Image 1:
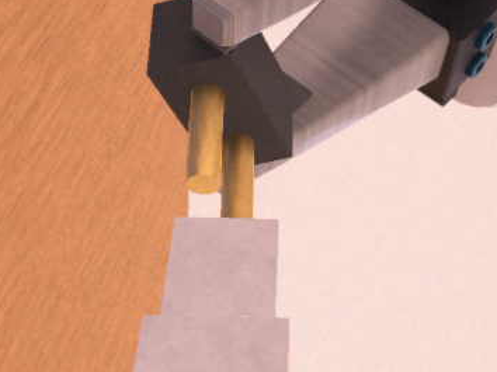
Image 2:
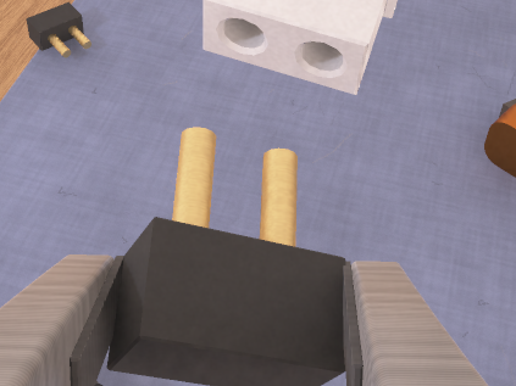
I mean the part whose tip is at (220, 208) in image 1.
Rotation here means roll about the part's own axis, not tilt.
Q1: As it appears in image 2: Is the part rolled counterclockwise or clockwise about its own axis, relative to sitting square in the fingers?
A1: Clockwise
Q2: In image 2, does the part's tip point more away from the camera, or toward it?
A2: Away
